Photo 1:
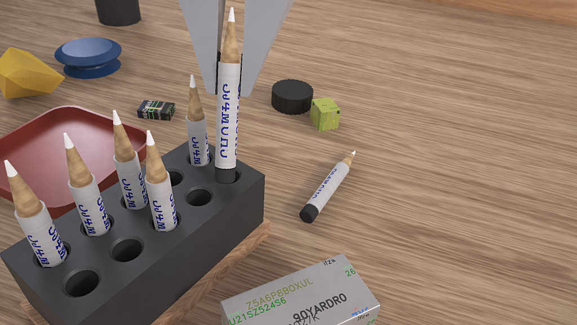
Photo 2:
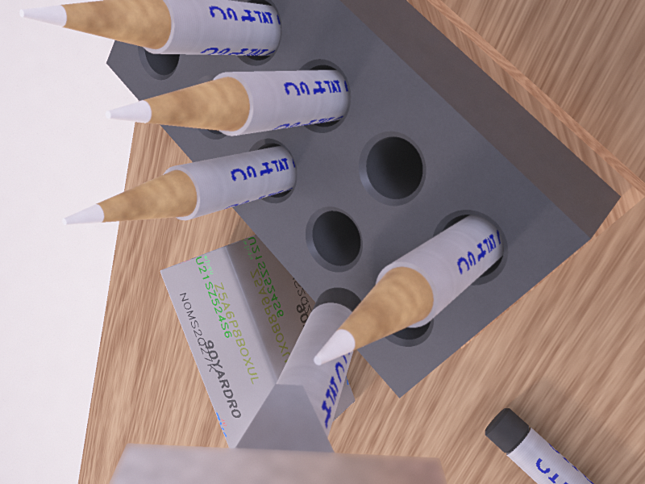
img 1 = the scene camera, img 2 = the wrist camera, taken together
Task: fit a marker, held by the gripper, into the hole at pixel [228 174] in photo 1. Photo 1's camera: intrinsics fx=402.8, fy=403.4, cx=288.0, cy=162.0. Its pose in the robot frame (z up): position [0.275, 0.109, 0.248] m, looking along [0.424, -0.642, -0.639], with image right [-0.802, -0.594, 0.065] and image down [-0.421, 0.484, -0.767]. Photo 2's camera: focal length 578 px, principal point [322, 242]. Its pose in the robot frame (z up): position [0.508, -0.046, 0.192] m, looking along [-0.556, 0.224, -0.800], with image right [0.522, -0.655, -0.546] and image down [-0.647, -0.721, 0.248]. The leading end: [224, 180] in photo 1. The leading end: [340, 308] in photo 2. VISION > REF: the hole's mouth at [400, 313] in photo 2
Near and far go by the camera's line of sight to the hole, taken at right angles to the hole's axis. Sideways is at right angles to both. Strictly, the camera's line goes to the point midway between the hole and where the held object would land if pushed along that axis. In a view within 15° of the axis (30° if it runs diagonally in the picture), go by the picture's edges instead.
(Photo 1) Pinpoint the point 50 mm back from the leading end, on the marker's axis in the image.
[227, 103]
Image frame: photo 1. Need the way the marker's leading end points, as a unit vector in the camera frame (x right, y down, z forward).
[-0.09, 0.95, 0.31]
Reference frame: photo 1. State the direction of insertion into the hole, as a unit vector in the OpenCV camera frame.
[-0.07, 0.77, 0.64]
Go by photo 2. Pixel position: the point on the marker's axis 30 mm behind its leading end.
[317, 367]
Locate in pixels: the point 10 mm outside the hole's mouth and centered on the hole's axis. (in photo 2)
[383, 327]
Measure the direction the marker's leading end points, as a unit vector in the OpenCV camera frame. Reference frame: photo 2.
[0.20, -0.33, 0.92]
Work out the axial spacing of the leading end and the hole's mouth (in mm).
7 mm
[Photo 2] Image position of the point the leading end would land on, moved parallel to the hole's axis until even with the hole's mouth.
[353, 299]
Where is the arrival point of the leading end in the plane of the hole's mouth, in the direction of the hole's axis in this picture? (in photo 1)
[225, 188]
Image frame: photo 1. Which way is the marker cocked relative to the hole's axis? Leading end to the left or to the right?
Left
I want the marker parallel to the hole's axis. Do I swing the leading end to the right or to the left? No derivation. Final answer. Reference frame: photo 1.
Right
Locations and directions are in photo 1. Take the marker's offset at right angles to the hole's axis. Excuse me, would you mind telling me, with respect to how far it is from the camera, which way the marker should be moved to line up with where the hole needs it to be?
Farther from the camera
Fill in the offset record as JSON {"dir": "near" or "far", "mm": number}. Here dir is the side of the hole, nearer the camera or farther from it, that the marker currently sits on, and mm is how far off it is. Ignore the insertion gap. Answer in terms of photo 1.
{"dir": "near", "mm": 14}
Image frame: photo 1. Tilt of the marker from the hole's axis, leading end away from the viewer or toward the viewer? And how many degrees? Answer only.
Toward, 21°
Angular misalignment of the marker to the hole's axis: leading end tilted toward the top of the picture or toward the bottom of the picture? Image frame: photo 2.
Up
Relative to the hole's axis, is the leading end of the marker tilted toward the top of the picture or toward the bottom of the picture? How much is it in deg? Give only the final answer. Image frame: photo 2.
Up, 16°
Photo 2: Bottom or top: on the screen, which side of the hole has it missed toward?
top
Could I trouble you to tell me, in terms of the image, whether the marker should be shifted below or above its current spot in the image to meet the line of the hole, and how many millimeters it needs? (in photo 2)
Below, 10 mm
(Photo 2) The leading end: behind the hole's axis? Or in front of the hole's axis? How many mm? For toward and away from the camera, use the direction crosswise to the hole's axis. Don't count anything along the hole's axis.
Behind, 10 mm
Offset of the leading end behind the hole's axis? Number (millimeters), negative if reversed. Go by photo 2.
10
